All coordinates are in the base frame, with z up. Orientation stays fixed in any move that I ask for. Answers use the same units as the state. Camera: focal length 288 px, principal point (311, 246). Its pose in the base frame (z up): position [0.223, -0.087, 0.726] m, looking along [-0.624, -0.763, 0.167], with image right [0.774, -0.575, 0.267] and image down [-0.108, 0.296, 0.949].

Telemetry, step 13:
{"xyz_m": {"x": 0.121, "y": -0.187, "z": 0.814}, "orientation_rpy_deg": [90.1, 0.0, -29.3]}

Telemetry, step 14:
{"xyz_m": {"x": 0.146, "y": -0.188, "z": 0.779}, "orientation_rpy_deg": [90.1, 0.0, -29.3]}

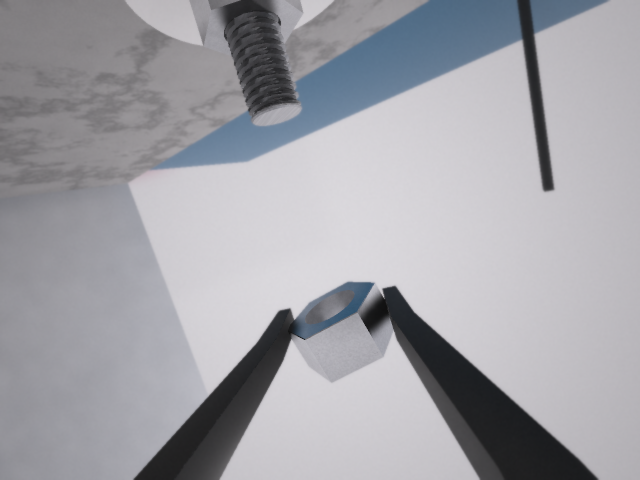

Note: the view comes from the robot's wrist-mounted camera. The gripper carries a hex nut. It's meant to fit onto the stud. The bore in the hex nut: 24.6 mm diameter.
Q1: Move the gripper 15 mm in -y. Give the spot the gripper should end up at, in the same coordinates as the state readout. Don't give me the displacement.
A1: {"x": 0.146, "y": -0.203, "z": 0.779}

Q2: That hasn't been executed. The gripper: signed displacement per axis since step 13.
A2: {"x": 0.025, "y": -0.001, "z": -0.035}

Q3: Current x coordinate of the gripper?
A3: 0.146 m
